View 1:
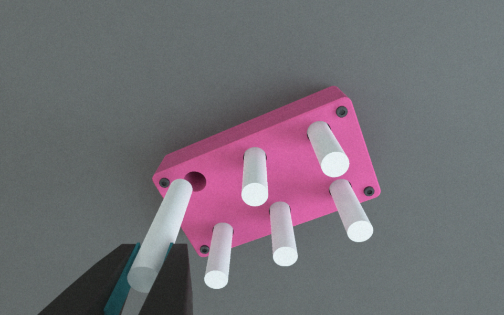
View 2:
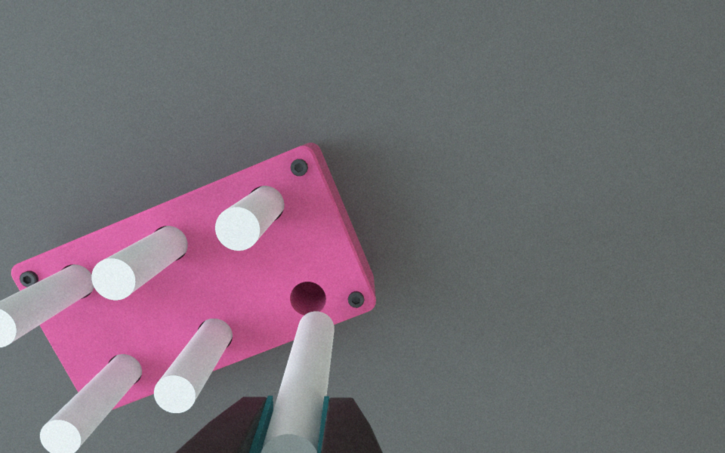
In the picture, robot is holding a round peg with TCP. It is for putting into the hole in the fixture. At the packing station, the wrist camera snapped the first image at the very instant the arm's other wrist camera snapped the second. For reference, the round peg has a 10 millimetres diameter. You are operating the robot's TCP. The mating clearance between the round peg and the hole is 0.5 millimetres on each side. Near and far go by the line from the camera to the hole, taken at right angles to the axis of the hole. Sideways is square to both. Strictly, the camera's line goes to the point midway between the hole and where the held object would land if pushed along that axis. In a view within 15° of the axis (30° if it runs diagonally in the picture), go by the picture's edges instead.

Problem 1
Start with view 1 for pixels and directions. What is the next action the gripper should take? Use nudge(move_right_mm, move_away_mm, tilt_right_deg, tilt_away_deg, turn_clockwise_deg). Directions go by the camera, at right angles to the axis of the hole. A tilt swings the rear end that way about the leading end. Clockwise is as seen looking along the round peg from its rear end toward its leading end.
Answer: nudge(4.8, 1.9, 0, 0, 0)
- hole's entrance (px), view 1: (194, 181)
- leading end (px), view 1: (181, 188)
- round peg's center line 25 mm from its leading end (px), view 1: (168, 221)
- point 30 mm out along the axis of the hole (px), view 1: (183, 216)
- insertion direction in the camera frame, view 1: [0.02, -0.40, 0.92]
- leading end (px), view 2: (316, 328)
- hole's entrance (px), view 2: (308, 298)
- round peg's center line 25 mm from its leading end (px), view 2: (307, 372)
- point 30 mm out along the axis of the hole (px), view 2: (295, 341)
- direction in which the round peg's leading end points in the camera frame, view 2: [0.00, -0.21, 0.98]
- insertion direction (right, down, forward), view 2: [0.00, -0.21, 0.98]
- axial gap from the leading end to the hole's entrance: 13.7 mm
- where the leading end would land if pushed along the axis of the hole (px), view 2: (320, 310)
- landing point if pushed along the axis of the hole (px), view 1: (186, 175)
